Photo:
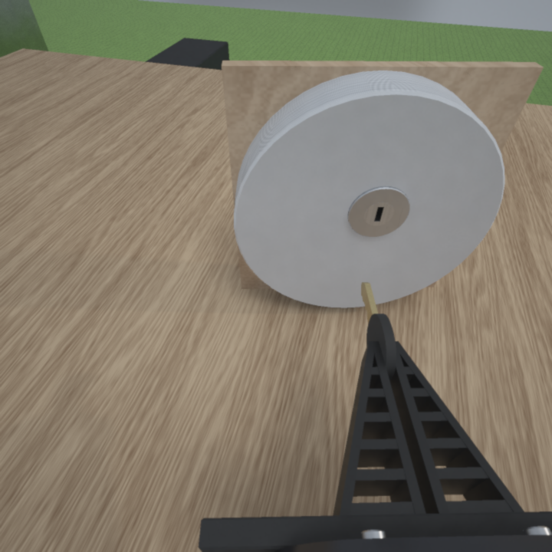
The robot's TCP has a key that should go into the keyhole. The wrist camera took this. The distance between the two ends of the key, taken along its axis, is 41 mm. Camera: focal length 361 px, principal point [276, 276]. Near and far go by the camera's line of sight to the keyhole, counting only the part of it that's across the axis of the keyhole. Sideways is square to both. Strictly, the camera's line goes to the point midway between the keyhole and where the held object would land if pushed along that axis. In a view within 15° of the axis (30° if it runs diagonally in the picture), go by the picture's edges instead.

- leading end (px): [364, 283]
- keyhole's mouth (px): [378, 214]
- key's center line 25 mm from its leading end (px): [377, 336]
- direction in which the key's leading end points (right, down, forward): [-0.02, -0.73, 0.69]
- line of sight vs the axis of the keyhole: 40 degrees
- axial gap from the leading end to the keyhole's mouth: 37.3 mm
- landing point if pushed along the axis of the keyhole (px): [349, 224]
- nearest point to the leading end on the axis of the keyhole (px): [399, 273]

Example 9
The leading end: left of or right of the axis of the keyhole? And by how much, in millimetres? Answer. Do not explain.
left, 14.1 mm

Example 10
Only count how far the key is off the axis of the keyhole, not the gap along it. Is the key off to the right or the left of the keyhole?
It's off to the left.

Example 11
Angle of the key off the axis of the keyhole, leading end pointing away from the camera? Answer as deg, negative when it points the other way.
0

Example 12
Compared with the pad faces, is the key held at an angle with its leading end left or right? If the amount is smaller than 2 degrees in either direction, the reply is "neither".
neither
